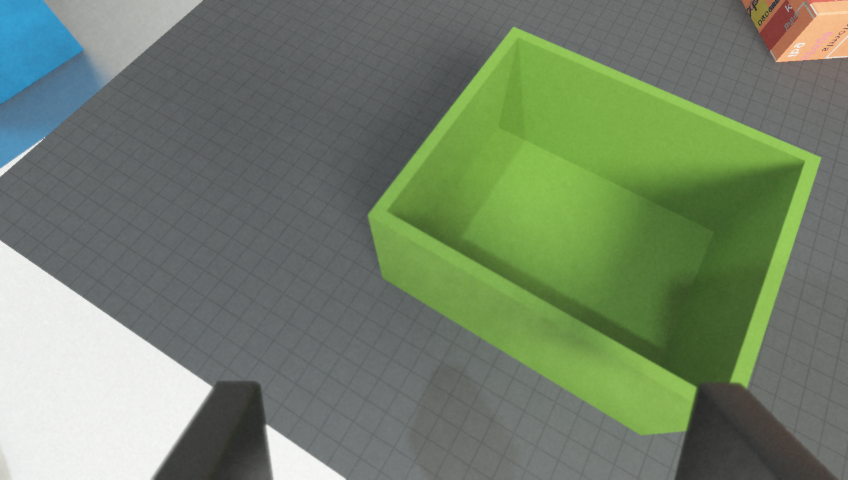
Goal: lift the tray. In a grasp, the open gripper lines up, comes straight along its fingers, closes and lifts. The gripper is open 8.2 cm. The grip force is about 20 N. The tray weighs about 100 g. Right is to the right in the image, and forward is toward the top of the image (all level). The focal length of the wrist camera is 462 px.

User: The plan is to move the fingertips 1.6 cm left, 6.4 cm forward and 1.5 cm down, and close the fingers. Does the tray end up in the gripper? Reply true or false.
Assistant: false

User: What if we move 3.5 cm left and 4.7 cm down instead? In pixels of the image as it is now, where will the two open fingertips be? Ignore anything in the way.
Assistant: [199, 442] and [481, 443]
